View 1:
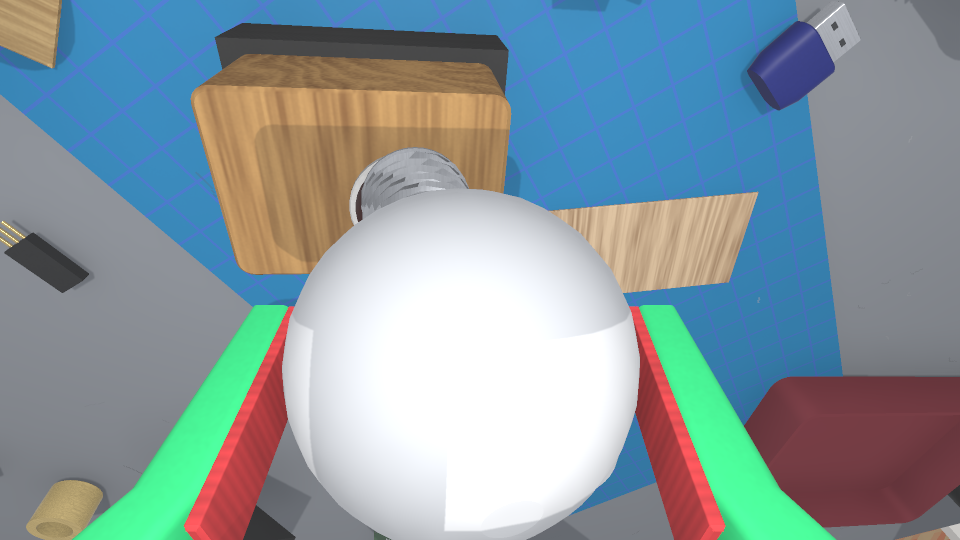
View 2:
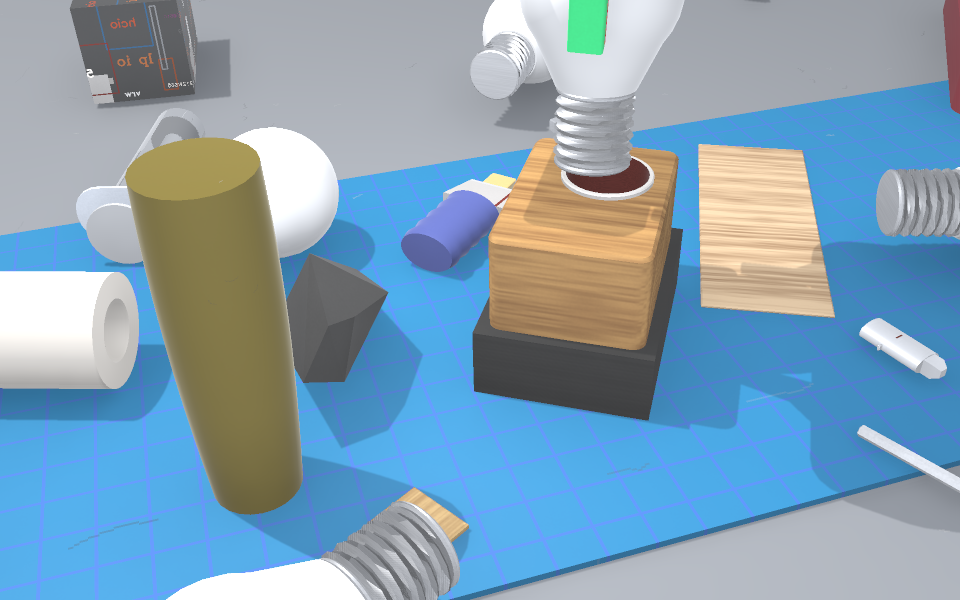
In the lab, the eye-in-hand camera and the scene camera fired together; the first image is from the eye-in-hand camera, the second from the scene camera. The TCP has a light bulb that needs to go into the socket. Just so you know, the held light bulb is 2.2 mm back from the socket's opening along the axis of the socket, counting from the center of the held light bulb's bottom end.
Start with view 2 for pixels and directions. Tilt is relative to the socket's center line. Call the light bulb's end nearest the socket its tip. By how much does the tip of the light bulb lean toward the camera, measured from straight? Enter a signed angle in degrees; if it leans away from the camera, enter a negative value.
8°
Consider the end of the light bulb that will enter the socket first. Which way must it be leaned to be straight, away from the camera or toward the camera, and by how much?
Away from the camera, 8°
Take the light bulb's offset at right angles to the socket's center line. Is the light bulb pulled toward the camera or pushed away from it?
pushed
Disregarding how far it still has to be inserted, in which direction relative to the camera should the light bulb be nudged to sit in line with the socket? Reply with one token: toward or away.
toward
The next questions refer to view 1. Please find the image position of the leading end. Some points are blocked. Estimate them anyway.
(414, 195)
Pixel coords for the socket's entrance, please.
(410, 211)
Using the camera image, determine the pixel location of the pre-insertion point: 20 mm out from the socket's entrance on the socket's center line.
(409, 254)
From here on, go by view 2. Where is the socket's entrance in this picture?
(607, 172)
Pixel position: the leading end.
(591, 163)
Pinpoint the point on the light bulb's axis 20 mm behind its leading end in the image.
(595, 104)
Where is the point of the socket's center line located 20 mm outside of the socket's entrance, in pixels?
(611, 117)
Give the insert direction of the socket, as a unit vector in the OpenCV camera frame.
[0.01, 0.81, 0.58]
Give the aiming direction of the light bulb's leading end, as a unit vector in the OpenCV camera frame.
[-0.01, 0.88, 0.47]
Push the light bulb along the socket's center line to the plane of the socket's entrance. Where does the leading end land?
(591, 169)
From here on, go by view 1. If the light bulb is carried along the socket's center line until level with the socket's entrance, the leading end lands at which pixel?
(414, 191)
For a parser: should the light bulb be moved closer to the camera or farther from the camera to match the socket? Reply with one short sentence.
It should be moved farther from the camera.
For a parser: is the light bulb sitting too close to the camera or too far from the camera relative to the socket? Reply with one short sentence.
It is too close to the camera.
